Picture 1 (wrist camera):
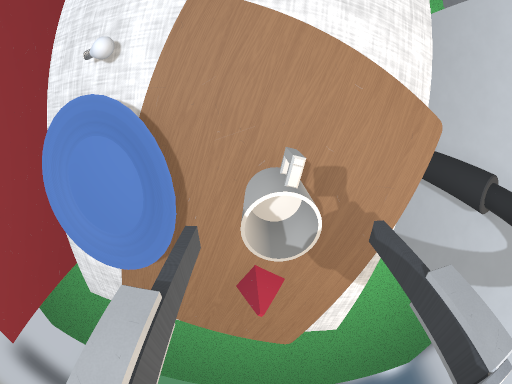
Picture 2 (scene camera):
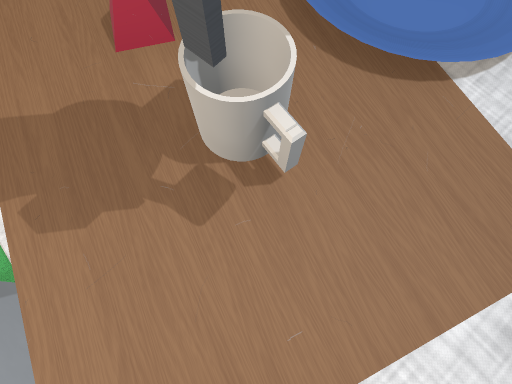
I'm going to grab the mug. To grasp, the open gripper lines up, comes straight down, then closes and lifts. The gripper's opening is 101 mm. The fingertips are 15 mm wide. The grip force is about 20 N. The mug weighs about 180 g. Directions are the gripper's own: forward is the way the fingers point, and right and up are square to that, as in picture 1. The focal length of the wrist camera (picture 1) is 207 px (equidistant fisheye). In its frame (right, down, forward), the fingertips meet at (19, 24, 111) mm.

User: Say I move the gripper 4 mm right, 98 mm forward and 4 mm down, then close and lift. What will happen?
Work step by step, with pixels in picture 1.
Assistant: Open fingertips: (228, 183) and (327, 182)
Their height above the table: 39 mm
Way in: clear.
The fingers overlap it by 38 mm from their tips.
Width at the pads: 55 mm
Once gripped, the pads press on it head-on.
Weight: about 180 g
Center of mass: (278, 203), 25 mm horizontally from the middle of where it's gripped
The pads can hold that.
Answer: It's held firmly, and lifts cleanly.

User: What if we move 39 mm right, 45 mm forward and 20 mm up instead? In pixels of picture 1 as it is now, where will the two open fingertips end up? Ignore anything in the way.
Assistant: (266, 176) and (388, 176)

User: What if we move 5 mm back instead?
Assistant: (197, 241) and (374, 235)
